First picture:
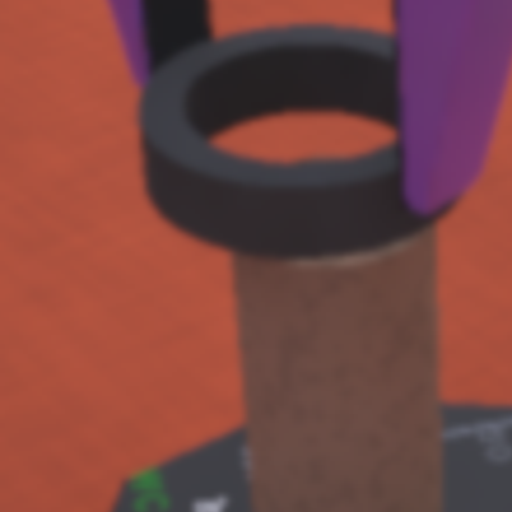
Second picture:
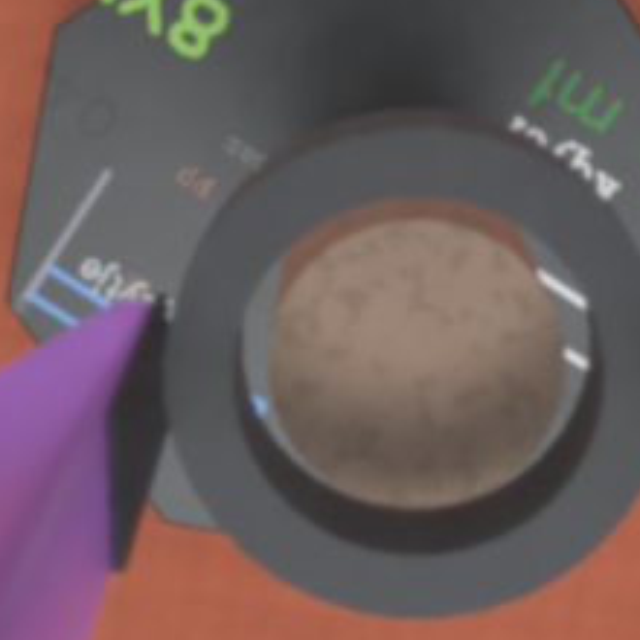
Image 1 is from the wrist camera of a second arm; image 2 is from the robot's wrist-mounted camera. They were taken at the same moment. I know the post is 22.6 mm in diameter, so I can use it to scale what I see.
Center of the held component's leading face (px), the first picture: (307, 171)
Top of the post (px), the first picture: (332, 208)
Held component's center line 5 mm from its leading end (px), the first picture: (305, 130)
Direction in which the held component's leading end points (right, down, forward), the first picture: [-0.01, 0.83, 0.55]
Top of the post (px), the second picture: (417, 366)
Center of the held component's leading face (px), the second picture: (415, 342)
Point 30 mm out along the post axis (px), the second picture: (438, 516)
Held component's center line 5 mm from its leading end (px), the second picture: (417, 363)
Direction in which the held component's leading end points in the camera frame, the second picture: [0.01, -0.16, 0.99]
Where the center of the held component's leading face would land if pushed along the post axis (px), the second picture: (412, 318)
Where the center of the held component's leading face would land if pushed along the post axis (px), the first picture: (310, 223)
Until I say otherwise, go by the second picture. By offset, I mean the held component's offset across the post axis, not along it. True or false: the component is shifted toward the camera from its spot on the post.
True
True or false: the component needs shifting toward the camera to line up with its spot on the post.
False
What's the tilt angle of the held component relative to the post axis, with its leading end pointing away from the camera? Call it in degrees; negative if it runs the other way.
0
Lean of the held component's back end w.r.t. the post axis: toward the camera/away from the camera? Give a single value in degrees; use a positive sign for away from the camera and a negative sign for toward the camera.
0
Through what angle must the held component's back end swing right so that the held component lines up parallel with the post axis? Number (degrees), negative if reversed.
+1
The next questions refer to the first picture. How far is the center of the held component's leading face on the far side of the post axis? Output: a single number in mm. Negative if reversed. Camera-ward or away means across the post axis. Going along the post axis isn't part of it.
-2.9
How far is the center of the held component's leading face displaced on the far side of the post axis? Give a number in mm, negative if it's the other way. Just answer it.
-2.9
